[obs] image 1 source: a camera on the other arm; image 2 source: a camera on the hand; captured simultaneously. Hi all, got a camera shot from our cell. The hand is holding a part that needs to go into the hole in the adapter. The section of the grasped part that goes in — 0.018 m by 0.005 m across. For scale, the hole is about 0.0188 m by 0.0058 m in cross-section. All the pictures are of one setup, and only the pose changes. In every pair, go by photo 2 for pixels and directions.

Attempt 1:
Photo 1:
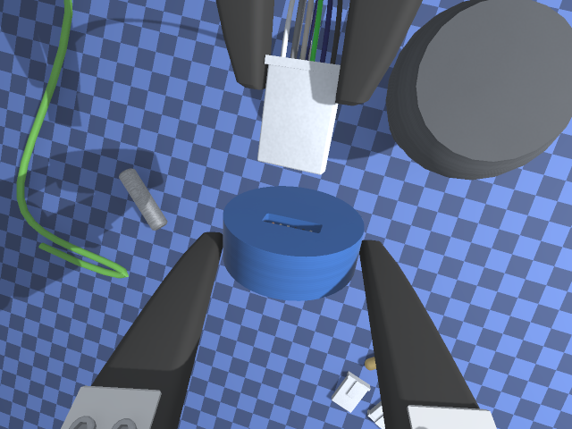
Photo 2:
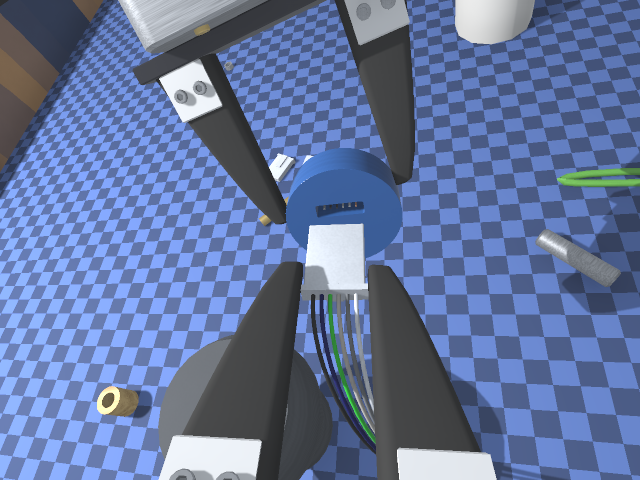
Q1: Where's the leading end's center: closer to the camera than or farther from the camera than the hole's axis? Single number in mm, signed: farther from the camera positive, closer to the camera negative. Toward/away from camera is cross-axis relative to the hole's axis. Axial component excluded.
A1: -7.8
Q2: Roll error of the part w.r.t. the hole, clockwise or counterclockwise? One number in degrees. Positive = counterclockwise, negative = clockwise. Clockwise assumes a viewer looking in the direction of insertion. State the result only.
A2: -4
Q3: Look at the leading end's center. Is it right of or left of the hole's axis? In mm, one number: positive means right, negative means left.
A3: -0.8
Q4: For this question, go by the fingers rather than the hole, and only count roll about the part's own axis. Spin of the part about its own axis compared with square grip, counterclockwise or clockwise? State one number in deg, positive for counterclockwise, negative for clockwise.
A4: +6
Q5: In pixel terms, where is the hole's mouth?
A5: (339, 209)
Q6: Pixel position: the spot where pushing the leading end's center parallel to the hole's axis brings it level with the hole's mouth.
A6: (338, 192)
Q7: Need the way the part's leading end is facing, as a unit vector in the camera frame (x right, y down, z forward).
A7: [0.05, -0.75, 0.66]
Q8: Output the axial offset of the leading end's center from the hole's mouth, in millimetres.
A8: 21.7 mm

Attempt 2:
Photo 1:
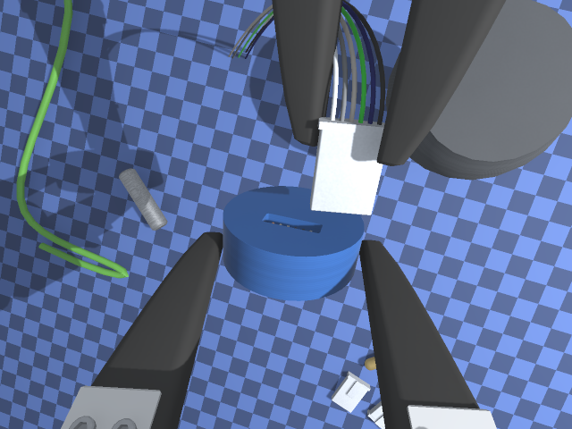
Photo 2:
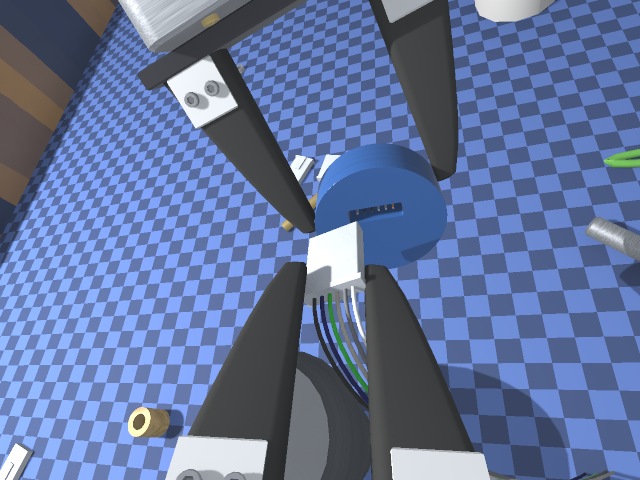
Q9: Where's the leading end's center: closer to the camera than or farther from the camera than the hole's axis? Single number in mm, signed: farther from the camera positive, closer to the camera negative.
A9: +2.7
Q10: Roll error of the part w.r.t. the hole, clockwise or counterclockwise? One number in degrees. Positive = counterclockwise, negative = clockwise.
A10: +14
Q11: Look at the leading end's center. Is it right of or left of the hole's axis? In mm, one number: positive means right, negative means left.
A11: -13.7
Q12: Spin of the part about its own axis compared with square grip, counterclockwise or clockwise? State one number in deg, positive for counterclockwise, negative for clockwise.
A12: +28
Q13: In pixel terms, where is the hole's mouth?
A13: (375, 213)
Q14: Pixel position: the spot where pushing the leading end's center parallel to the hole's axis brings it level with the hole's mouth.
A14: (336, 220)
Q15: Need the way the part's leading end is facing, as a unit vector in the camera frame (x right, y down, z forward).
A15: [0.05, -0.66, 0.75]
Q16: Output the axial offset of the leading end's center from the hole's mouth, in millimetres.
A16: 7.9 mm

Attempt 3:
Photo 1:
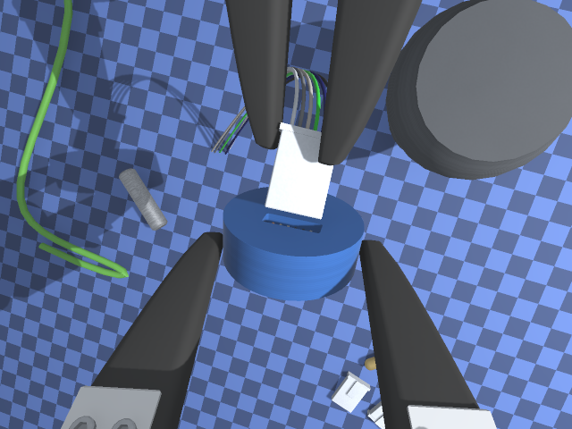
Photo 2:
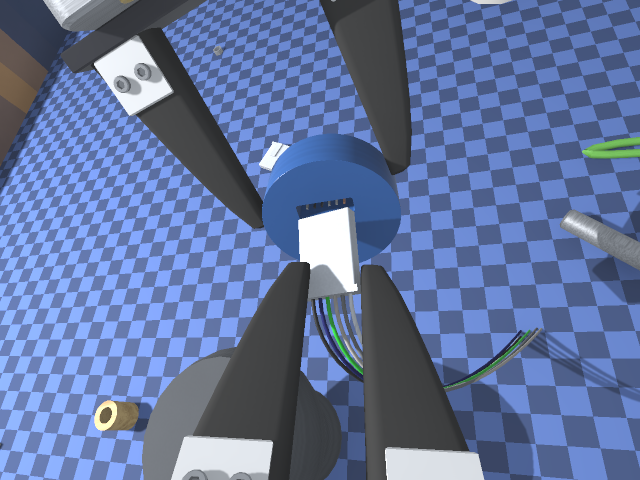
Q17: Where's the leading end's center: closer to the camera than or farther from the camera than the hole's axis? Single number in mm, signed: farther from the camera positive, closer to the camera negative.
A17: 0.0
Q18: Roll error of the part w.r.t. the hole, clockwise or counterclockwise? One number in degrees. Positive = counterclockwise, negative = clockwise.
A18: +15
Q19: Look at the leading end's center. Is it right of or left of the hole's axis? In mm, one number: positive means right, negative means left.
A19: +0.3
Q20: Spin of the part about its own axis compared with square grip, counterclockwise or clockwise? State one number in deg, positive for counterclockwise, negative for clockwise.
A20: +27
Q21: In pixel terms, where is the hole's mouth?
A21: (325, 208)
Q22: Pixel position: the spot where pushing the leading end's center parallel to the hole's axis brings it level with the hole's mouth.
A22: (326, 208)
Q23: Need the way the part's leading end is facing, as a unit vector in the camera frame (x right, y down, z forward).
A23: [-0.06, -0.95, 0.31]
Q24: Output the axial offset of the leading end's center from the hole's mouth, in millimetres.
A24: 3.5 mm
